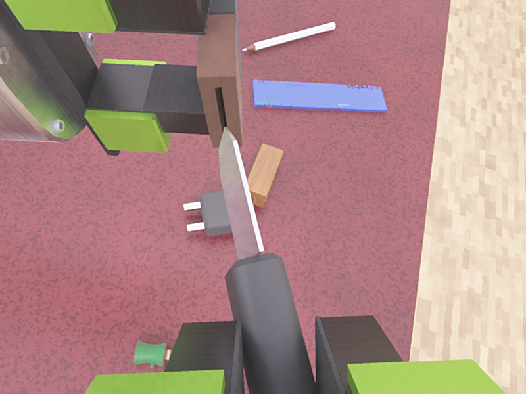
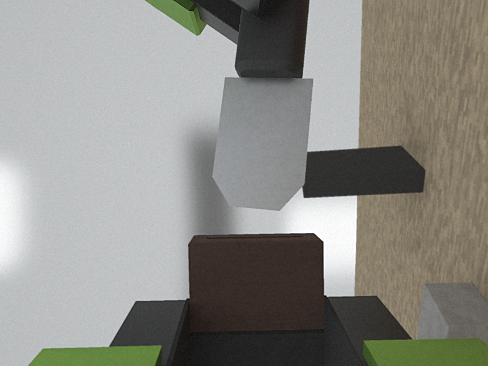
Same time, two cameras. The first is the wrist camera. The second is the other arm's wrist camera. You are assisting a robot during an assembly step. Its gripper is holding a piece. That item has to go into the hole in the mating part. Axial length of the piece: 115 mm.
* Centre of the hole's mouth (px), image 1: (222, 117)
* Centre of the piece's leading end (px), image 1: (222, 138)
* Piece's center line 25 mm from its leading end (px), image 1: (240, 214)
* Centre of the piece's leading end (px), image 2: (254, 208)
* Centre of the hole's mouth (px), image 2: (255, 237)
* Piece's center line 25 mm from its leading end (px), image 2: (263, 123)
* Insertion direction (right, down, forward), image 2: [0.02, 1.00, 0.05]
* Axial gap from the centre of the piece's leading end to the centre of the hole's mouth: 8 mm
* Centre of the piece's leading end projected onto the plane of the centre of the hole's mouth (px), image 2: (254, 237)
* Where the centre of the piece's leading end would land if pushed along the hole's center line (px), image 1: (222, 116)
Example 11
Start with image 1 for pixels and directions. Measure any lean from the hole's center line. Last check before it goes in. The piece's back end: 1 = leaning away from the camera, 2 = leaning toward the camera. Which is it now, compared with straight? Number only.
1
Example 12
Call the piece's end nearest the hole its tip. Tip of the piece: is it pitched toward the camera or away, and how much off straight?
Toward, 6°
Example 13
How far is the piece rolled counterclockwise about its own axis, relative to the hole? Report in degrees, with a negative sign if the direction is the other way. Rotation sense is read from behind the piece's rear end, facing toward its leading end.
-13
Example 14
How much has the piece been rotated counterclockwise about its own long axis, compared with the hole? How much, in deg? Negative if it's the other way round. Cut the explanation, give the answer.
-13
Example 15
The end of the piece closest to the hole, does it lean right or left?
It leans left.
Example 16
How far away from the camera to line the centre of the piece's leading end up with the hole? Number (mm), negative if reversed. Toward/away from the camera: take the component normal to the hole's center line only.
0
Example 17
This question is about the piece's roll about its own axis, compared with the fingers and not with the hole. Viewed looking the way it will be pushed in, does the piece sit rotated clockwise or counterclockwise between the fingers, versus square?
clockwise
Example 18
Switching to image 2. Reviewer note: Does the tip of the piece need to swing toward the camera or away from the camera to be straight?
The tip needs to swing 12° away from the camera.
